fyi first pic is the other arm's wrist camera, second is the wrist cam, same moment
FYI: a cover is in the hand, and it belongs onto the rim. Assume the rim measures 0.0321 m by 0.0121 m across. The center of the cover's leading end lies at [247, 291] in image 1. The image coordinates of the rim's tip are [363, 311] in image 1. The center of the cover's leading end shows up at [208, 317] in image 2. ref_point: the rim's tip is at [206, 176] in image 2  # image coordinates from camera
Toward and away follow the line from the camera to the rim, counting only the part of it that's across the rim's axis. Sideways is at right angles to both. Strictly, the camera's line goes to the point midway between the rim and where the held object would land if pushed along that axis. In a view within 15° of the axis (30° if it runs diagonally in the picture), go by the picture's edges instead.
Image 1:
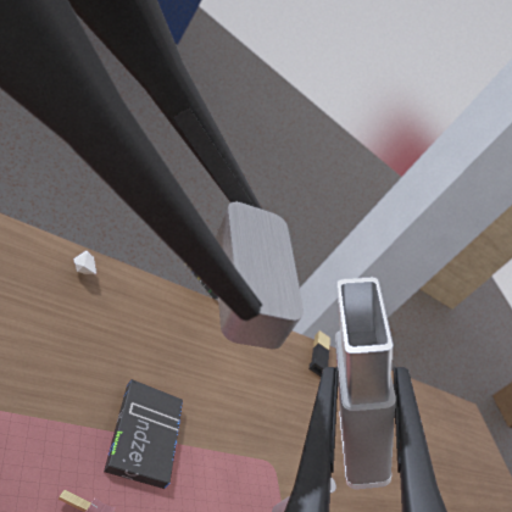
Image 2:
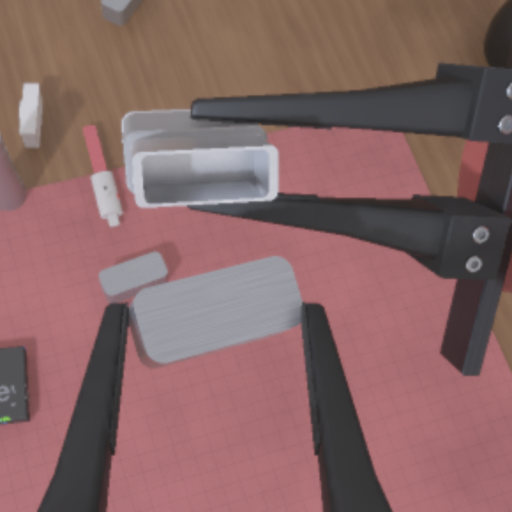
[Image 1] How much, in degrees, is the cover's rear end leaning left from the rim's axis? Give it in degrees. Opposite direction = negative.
-30
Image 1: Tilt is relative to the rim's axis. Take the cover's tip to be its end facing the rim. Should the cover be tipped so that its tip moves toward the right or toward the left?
Its tip should move toward the right.
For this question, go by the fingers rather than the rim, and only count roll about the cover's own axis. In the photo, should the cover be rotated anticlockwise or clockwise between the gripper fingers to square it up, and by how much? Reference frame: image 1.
It should be rotated 17° clockwise between the fingers.
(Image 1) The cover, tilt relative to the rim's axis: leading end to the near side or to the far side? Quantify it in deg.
Far side, 11 deg
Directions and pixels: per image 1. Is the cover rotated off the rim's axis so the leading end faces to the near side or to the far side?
Far side
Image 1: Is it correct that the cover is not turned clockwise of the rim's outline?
Yes
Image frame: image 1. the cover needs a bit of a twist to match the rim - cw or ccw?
cw
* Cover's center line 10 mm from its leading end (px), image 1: [261, 264]
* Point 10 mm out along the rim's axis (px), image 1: [362, 281]
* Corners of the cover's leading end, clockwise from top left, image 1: [212, 233], [268, 249], [284, 352], [221, 341]
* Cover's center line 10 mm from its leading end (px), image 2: [218, 309]
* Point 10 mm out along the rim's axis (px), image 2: [212, 186]
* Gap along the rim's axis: 8.4 mm
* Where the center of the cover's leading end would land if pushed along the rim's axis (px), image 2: [204, 304]
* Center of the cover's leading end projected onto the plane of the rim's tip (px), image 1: [252, 316]
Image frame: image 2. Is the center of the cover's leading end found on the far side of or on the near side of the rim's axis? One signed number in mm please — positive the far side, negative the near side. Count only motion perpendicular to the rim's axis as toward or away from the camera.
27.9
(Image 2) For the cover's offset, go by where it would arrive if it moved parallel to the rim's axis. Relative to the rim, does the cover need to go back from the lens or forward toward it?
Forward toward the lens, 27.9 mm.
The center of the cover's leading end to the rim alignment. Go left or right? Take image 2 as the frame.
Right
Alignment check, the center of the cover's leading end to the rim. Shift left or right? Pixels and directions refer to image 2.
Right
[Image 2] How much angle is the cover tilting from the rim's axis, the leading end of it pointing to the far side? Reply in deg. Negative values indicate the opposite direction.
27
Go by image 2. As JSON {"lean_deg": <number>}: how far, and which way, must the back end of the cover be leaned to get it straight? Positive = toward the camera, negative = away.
{"lean_deg": -27}
